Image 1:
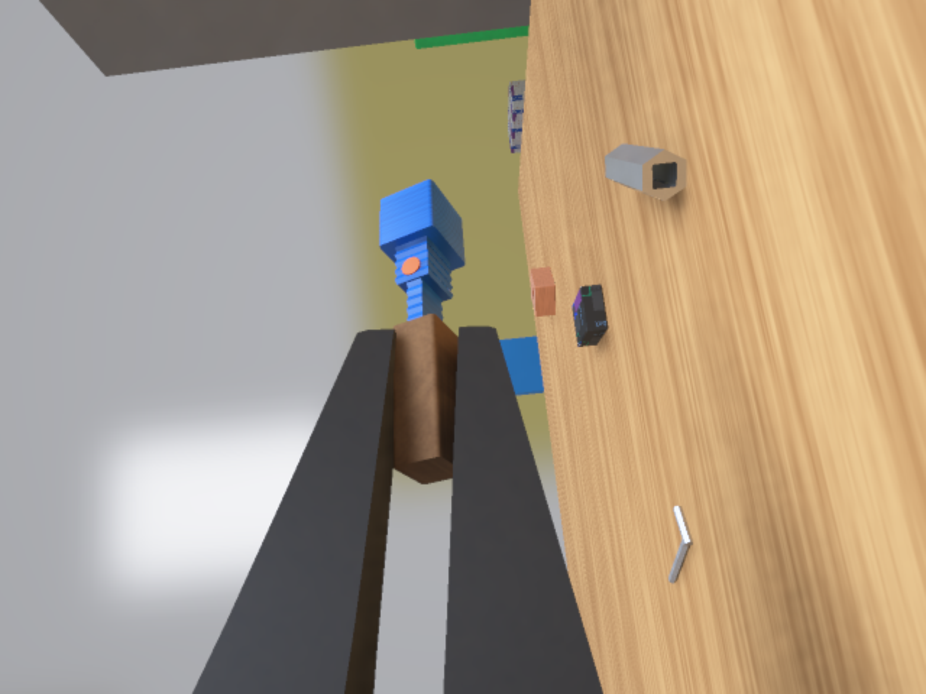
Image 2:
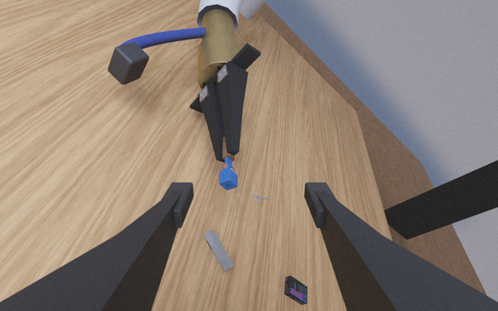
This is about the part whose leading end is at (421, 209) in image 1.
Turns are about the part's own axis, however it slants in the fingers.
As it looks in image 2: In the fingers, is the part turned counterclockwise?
No
